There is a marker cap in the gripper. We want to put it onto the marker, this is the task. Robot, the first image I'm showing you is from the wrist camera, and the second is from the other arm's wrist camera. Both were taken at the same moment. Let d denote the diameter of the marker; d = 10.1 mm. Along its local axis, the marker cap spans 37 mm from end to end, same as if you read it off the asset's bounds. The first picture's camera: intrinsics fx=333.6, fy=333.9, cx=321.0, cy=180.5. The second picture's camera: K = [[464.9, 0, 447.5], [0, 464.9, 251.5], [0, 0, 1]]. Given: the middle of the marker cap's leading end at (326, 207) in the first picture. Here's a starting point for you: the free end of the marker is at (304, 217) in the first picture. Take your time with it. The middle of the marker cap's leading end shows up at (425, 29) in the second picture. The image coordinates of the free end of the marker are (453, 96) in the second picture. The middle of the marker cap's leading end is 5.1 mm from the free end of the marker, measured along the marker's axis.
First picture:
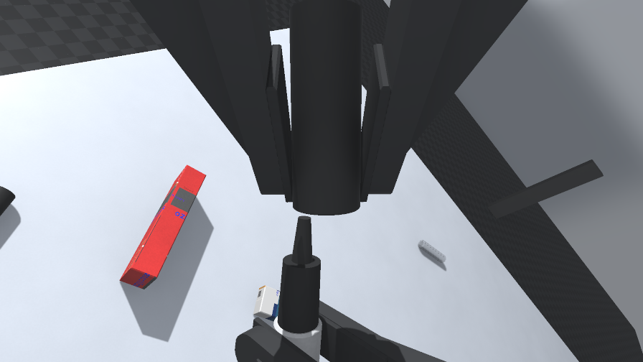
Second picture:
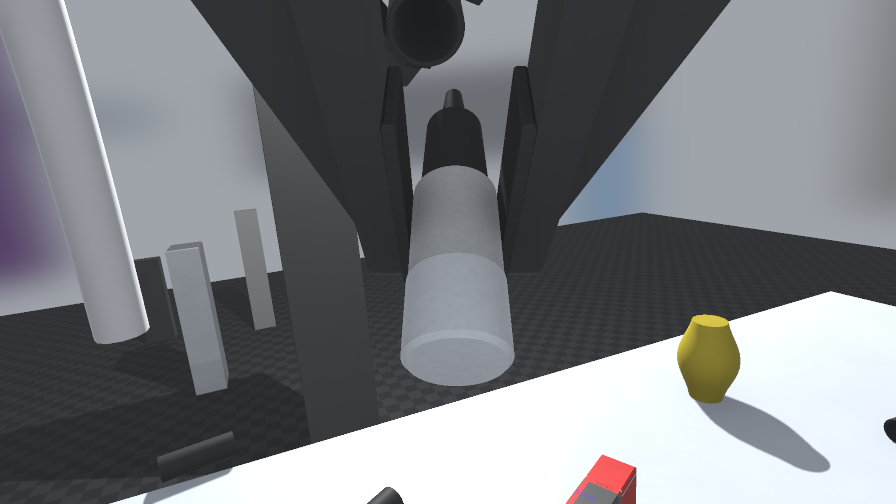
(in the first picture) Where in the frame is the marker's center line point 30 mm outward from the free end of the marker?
(312, 85)
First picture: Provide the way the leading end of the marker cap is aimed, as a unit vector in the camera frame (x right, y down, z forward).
[0.00, 0.99, 0.15]
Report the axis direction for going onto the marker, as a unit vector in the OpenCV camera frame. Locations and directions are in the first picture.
[-0.07, 0.99, 0.15]
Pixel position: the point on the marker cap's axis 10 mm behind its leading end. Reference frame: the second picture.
(425, 8)
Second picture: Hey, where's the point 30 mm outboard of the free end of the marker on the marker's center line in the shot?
(452, 22)
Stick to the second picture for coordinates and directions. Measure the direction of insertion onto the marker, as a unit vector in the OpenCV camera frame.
[0.00, 0.76, -0.65]
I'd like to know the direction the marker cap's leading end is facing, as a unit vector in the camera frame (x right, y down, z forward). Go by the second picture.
[0.05, 0.72, -0.69]
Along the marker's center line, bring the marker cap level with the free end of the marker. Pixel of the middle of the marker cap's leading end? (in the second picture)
(424, 43)
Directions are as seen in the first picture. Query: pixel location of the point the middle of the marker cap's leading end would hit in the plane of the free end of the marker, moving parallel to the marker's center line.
(324, 231)
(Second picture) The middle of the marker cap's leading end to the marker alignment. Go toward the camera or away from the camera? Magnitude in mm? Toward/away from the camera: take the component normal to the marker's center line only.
away, 10 mm
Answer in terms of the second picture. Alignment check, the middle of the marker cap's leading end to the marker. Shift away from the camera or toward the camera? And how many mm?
away, 10 mm
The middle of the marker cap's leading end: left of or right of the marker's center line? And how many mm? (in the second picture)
left, 5 mm
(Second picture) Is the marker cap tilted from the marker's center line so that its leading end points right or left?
right
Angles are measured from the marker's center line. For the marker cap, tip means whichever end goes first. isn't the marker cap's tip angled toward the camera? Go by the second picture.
yes
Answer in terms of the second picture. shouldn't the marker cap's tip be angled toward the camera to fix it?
no
